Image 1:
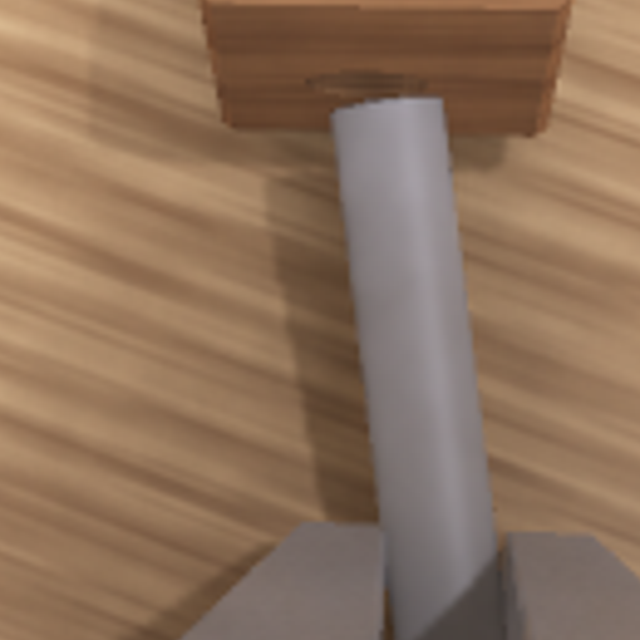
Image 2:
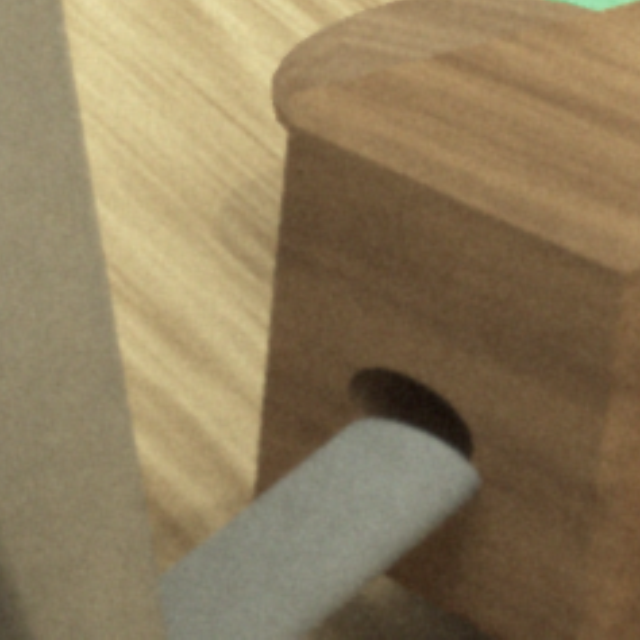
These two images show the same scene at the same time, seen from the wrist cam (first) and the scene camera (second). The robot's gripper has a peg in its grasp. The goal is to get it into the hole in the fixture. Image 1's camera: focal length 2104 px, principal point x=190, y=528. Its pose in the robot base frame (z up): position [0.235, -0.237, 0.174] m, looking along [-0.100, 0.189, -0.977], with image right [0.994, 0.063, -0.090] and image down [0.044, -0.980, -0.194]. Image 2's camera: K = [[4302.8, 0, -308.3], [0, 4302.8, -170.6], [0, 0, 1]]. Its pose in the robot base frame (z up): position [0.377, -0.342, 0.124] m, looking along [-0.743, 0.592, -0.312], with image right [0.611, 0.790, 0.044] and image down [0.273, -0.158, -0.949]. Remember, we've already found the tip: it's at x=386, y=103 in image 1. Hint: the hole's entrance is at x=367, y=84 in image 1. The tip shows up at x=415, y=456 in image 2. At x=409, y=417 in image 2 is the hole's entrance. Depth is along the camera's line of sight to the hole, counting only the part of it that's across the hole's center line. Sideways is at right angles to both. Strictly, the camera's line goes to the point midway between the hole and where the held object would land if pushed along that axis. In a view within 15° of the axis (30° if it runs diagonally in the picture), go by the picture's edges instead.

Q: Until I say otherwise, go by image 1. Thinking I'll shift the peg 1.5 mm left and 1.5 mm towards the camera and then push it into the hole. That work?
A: No. Swing the peg's rear end 10° left and 10° towards the camera, pivoting on its tip. Then make that move, and push it straight in.
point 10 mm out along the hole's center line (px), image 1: x=361, y=206
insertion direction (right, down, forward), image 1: [0.06, -0.98, 0.19]
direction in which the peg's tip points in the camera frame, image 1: [-0.12, -0.99, 0.02]
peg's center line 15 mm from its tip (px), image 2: x=257, y=585
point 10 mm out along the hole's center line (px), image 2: x=283, y=461
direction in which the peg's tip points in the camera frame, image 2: [0.67, -0.37, 0.64]
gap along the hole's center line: 0.9 mm
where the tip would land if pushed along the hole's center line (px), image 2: x=426, y=453
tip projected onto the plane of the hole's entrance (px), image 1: x=386, y=93
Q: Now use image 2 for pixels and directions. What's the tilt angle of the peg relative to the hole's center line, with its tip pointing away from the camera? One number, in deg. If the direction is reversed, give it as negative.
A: 2
